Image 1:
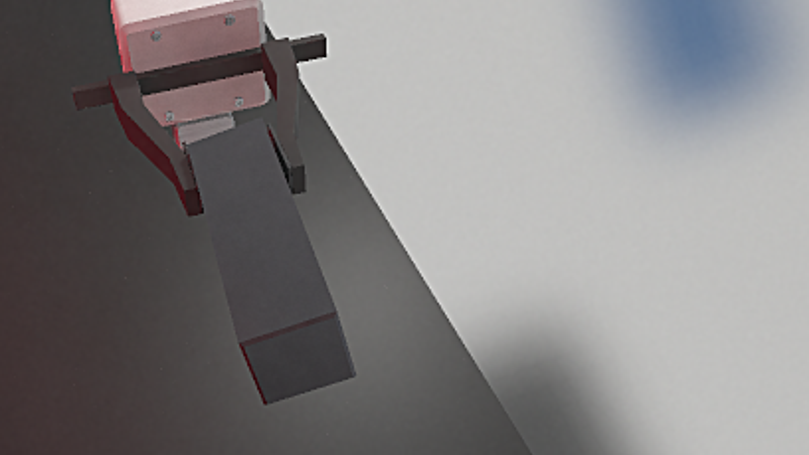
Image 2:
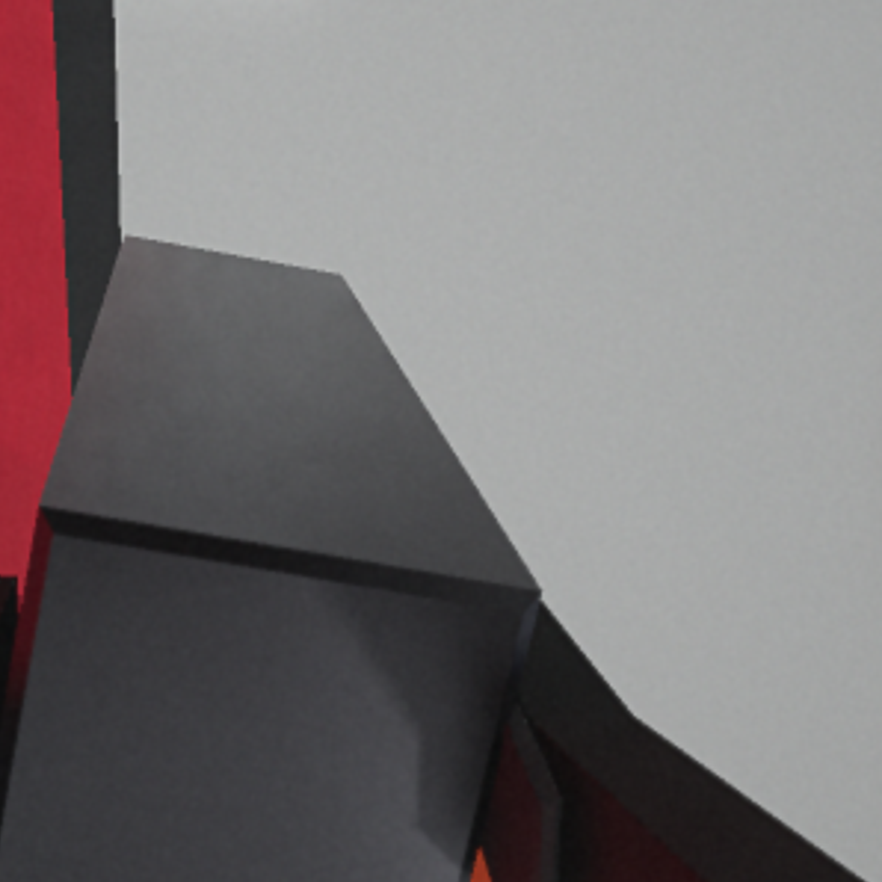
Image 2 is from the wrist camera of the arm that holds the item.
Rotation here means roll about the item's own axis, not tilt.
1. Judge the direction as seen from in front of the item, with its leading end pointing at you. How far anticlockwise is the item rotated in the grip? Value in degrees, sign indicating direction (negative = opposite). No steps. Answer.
10.8

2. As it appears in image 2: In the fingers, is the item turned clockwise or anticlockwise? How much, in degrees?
clockwise, 10.8°
